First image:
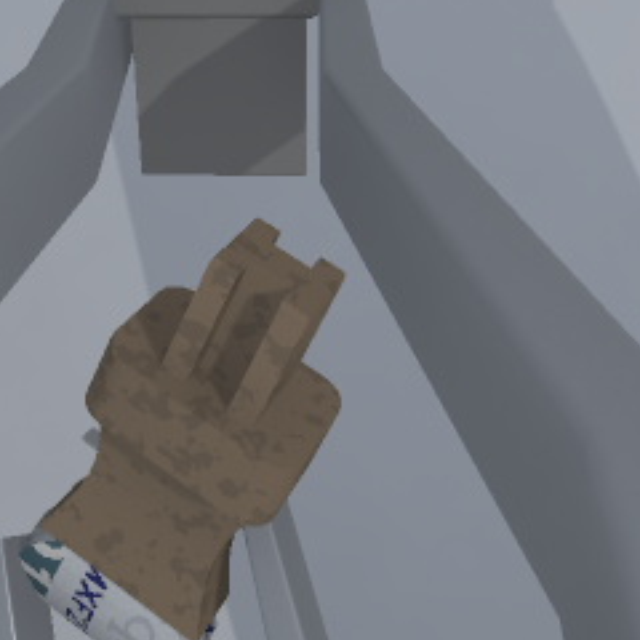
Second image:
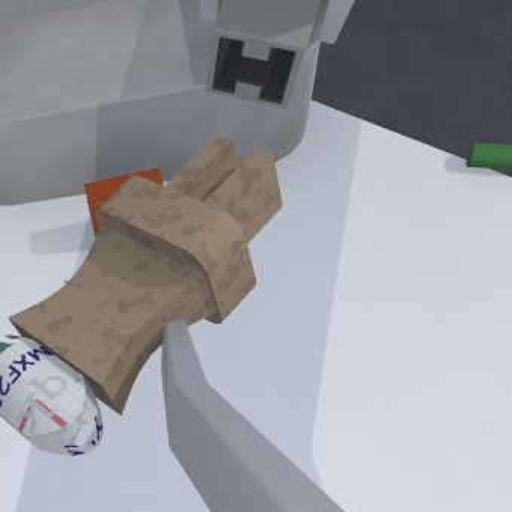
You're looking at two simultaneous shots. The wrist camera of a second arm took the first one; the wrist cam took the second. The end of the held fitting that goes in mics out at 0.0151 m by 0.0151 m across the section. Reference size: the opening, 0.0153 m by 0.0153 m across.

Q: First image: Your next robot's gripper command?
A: Swing the held fitting's rear end 23 deg right, pivoting on its tip. Turn it 23 deg clockwise, as seen from its rear end. Shift the held fitting 7 mm left and 3 mm closer to the camera. Then slide it straight in.

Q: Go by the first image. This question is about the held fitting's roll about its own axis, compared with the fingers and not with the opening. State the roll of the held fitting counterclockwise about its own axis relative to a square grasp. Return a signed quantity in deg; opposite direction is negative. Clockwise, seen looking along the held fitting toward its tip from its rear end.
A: 24
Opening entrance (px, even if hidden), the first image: (228, 136)
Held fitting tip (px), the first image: (281, 264)
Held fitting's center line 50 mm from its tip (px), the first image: (155, 516)
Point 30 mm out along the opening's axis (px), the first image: (235, 330)
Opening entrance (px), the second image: (251, 71)
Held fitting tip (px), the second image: (250, 169)
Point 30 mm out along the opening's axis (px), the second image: (213, 184)
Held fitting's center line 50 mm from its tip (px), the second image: (95, 331)
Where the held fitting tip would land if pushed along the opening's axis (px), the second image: (276, 89)
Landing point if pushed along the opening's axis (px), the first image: (279, 122)
